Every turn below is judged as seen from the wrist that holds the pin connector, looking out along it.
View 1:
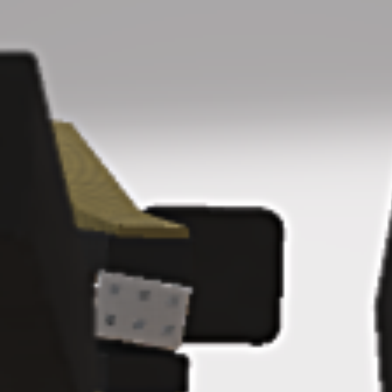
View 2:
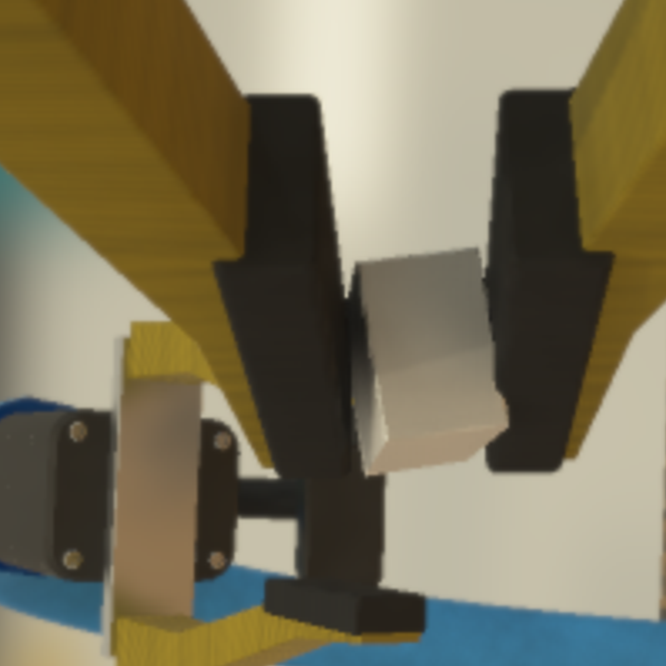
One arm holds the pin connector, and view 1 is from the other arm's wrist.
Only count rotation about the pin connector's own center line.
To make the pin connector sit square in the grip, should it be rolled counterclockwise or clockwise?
clockwise

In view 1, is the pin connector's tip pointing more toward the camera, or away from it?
toward
